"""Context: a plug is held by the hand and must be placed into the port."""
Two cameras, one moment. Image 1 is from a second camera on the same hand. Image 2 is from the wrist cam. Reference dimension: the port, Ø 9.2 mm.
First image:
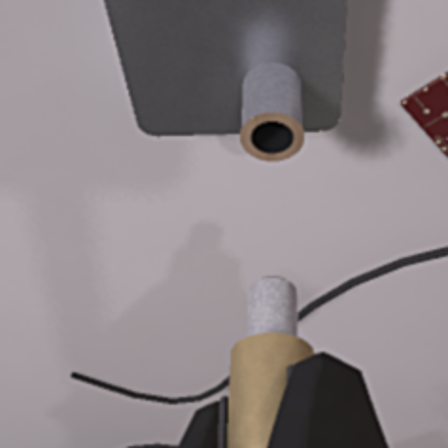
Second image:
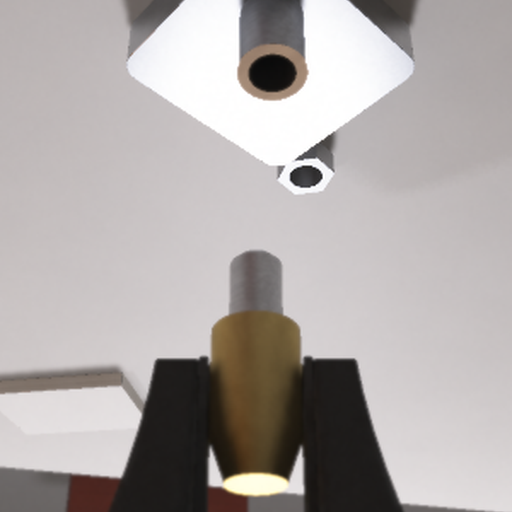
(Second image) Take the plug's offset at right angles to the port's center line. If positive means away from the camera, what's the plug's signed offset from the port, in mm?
+3 mm
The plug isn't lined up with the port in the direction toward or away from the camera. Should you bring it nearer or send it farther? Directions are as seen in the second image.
Nearer
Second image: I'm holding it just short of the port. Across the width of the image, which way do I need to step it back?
To the right.
